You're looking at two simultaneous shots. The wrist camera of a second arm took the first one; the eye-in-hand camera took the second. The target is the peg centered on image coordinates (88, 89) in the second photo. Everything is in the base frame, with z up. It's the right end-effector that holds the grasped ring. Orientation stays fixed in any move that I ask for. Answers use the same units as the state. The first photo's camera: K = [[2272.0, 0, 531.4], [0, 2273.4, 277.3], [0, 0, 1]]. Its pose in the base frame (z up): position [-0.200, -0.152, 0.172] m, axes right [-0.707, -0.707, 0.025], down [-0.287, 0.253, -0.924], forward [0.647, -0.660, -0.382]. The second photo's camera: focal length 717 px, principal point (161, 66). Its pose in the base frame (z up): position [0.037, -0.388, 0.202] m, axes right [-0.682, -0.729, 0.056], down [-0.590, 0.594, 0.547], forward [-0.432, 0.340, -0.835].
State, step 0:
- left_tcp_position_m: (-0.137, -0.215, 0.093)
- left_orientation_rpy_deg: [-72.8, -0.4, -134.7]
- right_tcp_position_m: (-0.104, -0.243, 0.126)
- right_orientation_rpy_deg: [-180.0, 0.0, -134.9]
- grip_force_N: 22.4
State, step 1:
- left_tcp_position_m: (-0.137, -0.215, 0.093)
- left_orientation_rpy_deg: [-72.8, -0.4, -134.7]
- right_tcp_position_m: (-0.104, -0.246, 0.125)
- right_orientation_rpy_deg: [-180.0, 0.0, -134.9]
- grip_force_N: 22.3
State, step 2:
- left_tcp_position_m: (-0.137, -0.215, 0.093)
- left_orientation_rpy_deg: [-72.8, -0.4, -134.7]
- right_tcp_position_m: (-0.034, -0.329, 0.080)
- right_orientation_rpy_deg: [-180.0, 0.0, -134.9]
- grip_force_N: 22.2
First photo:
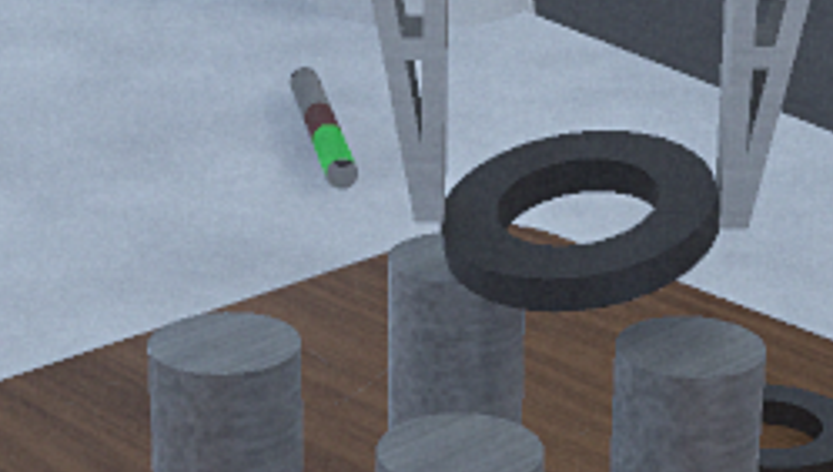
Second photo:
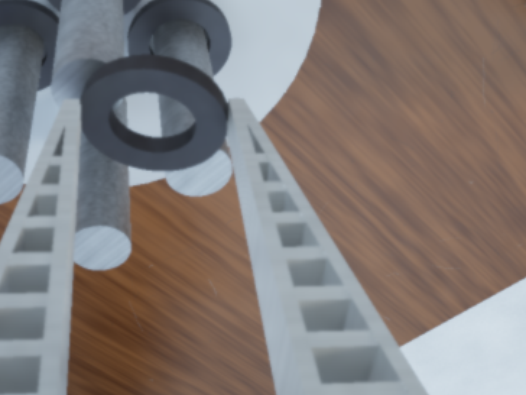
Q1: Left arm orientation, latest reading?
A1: [-72.8, -0.4, -134.7]
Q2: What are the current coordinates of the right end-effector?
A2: (-0.034, -0.329, 0.080)
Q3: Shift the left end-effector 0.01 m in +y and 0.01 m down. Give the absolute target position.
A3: (-0.137, -0.205, 0.083)
